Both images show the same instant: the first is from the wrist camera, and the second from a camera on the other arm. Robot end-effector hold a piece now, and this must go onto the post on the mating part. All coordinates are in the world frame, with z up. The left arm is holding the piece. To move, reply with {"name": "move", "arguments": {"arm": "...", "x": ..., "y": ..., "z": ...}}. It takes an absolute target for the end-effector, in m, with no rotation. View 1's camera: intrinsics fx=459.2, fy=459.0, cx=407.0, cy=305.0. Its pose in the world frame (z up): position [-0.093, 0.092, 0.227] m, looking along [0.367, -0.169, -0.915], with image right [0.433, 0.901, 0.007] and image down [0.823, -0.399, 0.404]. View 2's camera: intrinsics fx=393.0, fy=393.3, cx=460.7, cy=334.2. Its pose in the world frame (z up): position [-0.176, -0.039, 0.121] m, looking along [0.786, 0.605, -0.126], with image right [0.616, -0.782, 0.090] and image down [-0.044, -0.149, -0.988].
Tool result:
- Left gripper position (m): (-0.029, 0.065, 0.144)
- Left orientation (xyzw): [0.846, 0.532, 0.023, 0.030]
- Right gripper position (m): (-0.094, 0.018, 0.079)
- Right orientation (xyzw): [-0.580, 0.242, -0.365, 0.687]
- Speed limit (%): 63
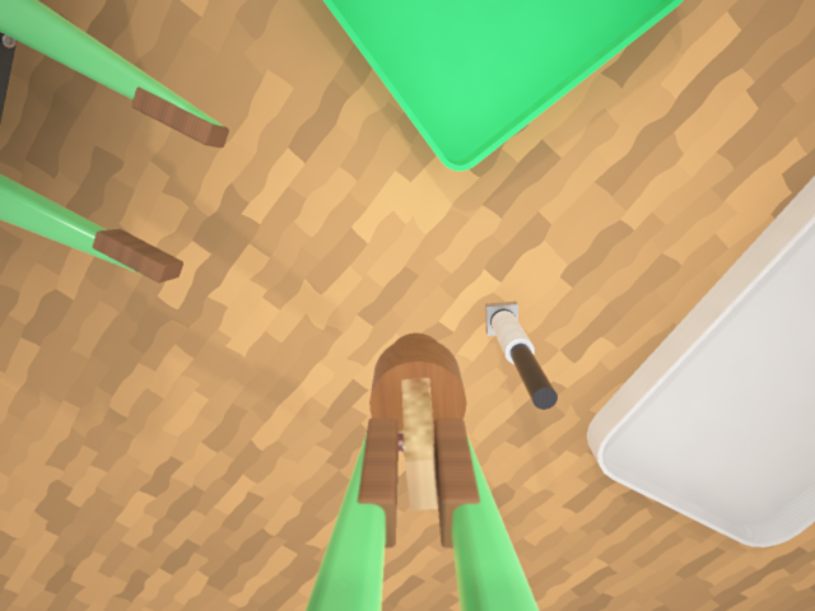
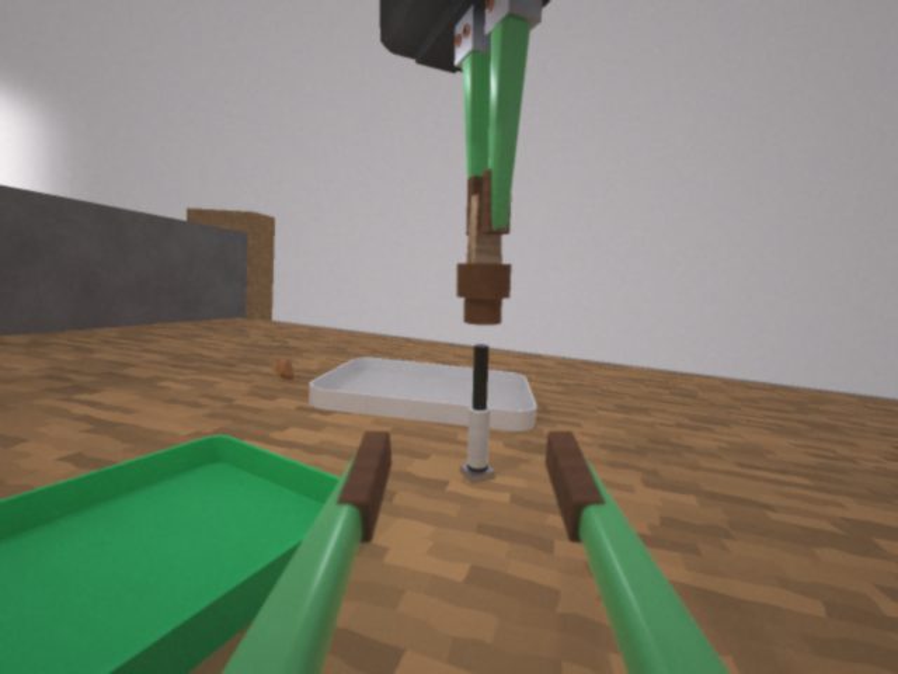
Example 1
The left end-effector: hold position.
{"name": "move", "arguments": {"arm": "left", "x": -0.029, "y": 0.065, "z": 0.144}}
